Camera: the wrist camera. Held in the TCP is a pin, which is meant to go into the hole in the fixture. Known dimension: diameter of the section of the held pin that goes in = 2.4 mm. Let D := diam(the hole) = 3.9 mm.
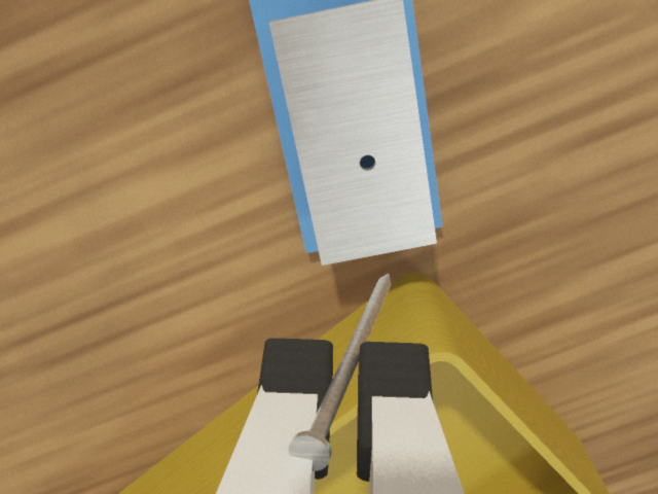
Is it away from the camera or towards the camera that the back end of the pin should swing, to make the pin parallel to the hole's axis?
Away

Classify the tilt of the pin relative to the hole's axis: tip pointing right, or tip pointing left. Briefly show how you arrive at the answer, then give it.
Tip at (388,274)
50 mm back along its center line: (314,441)
If it were straight, that would be at (437,457)
The difference has a component of 114.0 px left
At about 7.91 px/mm, that's 114.0 / 7.91 = 14.4 mm
Its back end leans asin(14.4 / 50) = 17° that way, so its tip points right
Final answer: Right

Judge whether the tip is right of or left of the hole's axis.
Left

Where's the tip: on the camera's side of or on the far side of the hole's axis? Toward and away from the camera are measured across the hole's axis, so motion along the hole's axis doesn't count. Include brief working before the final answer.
Tip at (388,274), hole at (367,162)
Gap along the axis ≈ 43.0 mm
Pushed straight in, it lands at (365,191)
Its miss has a component of 27.5 px away from the camera
Scale that way ≈ 3.96 px/mm
Offset = 27.5 / 3.96 = 6.9 mm
Final answer: Far side

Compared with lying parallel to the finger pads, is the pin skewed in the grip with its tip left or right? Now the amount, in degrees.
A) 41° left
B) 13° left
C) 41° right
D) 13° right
D
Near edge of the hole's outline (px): (365,155)
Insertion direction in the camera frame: [-0.05, -0.43, 0.90]
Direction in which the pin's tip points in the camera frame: [0.26, -0.39, 0.88]
